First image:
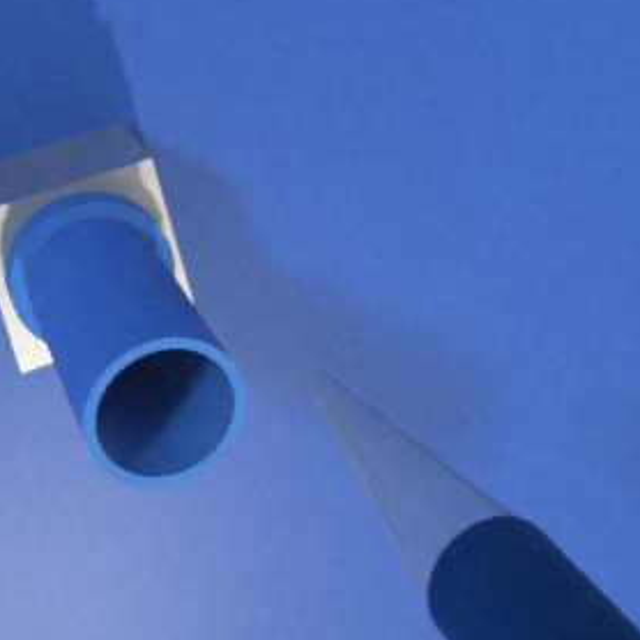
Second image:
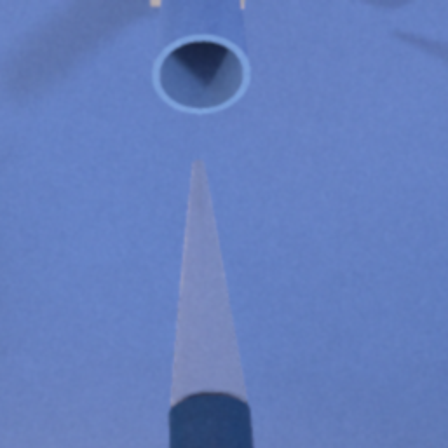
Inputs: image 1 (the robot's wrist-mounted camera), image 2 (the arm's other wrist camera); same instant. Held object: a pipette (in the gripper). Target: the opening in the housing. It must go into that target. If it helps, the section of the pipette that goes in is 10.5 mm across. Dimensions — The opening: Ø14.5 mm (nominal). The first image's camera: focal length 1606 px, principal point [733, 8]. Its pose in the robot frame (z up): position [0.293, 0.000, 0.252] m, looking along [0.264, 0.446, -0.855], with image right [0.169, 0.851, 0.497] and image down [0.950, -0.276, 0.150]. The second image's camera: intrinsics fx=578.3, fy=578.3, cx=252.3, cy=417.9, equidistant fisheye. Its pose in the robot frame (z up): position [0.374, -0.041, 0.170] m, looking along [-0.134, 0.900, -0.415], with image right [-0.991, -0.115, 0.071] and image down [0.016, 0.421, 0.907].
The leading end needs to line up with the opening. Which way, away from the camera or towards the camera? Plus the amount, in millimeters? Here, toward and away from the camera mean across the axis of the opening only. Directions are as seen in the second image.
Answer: Towards, 15.1 mm

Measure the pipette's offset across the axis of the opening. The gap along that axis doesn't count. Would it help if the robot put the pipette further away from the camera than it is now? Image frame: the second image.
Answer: No

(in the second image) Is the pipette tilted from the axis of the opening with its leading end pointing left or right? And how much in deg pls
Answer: Left, 0.6°

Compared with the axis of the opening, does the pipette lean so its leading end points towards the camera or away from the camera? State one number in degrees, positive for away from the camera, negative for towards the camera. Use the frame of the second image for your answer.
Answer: -0.8
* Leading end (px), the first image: [318, 379]
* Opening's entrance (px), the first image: [166, 412]
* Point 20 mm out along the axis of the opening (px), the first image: [206, 487]
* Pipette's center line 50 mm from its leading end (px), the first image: [492, 581]
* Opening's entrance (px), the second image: [201, 75]
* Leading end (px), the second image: [198, 163]
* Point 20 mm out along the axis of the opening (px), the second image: [202, 143]
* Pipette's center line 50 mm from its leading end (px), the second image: [209, 413]
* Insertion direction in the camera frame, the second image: [-0.07, -0.91, 0.42]
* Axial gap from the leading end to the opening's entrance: 6.7 mm
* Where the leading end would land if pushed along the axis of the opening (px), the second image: [198, 141]
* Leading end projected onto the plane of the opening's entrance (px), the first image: [301, 358]
